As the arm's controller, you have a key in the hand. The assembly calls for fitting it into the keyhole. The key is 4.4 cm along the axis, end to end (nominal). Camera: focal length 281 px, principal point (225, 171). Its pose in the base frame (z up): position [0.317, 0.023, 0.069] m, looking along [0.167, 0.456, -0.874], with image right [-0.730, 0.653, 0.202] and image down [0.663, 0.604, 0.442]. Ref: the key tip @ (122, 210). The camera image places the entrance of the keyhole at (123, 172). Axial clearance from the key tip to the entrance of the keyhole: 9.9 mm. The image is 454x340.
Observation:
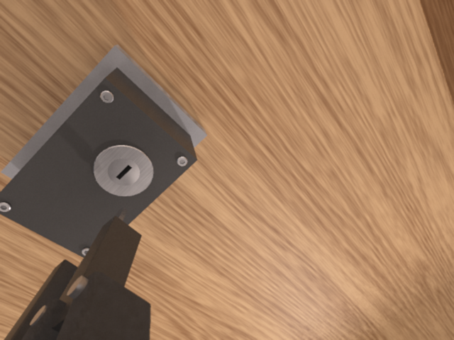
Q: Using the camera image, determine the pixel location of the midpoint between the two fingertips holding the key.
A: (96, 252)

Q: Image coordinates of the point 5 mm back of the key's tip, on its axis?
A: (118, 216)

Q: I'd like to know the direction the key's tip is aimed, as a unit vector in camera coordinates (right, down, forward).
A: [0.00, -0.47, 0.88]

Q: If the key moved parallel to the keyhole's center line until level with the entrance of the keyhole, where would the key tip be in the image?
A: (124, 199)

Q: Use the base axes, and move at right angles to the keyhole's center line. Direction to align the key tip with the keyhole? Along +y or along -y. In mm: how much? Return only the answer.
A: 9.9 mm -y

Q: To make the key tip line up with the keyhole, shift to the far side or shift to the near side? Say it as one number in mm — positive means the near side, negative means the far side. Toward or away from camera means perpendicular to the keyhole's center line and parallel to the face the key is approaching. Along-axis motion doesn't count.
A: 14.9

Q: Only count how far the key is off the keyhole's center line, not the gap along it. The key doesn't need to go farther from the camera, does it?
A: No, it doesn't.

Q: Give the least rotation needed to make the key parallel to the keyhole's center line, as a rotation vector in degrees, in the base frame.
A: [-7, -10, 0]

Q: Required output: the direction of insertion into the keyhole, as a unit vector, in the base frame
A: [0.00, 0.00, -1.00]

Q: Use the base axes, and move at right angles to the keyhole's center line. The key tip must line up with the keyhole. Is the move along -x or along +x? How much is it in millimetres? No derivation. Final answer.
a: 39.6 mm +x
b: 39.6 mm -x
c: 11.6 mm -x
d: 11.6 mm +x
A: c

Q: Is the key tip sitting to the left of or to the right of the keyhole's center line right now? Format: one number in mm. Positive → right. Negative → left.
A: 3.1

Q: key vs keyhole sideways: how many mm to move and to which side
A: 3.1 mm, left

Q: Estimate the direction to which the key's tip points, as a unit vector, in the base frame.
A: [-0.17, 0.12, -0.98]

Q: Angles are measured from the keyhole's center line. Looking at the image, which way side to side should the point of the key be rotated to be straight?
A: Left
